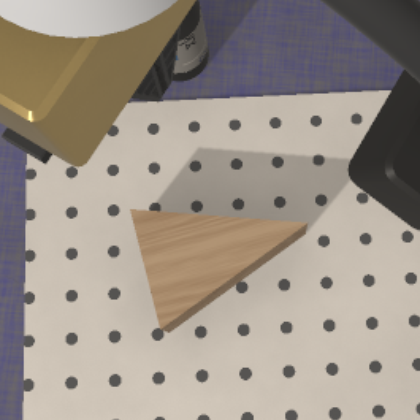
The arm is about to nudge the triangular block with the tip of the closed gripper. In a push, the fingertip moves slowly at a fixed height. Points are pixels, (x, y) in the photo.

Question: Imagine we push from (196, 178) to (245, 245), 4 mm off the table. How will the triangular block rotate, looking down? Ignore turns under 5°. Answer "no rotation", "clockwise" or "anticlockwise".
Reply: clockwise
